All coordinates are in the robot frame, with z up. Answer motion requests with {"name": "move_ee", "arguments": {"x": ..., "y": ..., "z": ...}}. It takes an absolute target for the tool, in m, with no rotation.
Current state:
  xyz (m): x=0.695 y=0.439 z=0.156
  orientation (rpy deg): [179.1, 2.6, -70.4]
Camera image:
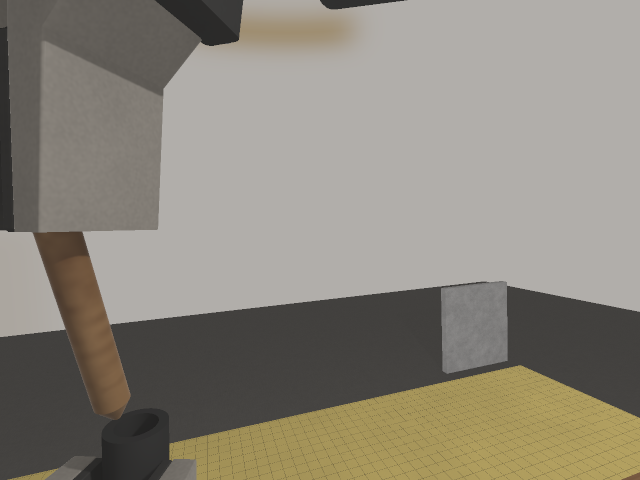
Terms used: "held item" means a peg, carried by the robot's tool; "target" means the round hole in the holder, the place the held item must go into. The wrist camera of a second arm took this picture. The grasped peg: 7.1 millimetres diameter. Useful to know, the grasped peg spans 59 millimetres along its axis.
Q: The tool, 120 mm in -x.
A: {"name": "move_ee", "arguments": {"x": 0.575, "y": 0.439, "z": 0.156}}
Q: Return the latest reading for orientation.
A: [179.1, 2.6, -70.4]
